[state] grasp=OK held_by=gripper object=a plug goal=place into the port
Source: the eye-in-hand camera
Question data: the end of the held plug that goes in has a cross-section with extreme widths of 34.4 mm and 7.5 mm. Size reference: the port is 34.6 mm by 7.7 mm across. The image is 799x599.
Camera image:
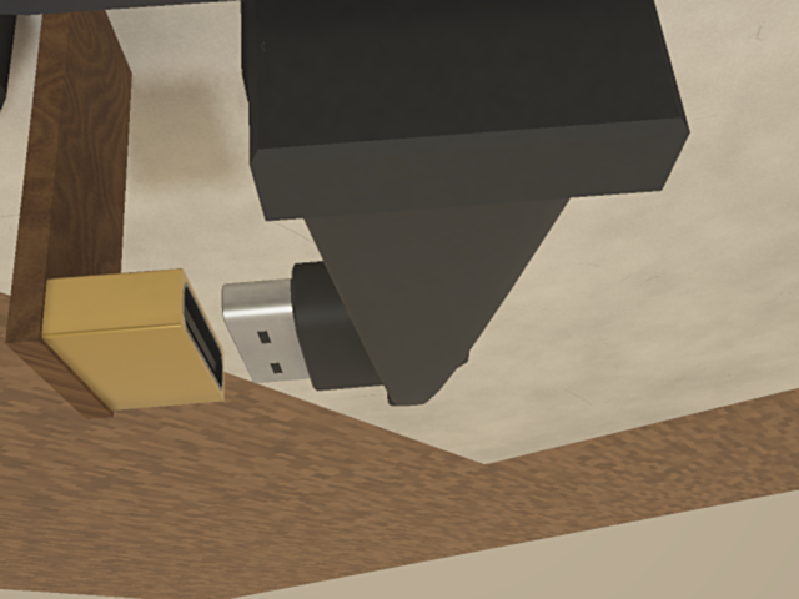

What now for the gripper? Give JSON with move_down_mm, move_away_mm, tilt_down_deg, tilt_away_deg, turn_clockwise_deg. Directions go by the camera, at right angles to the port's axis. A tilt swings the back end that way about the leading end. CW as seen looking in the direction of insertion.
{"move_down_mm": 0.0, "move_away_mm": 0.0, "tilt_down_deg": 0, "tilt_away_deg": 0, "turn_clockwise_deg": 0}
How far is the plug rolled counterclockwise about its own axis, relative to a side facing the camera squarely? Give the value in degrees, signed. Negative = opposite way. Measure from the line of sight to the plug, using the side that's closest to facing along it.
-23.9
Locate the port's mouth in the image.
(205, 340)
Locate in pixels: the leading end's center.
(239, 337)
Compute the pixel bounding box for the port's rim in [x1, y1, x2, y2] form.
[183, 286, 222, 386]
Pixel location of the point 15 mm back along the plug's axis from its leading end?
(320, 330)
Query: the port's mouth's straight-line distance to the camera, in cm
16.7 cm
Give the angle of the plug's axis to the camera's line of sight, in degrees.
80.9
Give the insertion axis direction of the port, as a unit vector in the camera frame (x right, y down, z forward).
[-1.00, 0.08, -0.03]
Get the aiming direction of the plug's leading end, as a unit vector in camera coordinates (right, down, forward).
[-1.00, 0.09, -0.02]
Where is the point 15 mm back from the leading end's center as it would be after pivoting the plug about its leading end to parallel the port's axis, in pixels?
(320, 331)
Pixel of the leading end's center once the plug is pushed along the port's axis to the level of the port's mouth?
(205, 340)
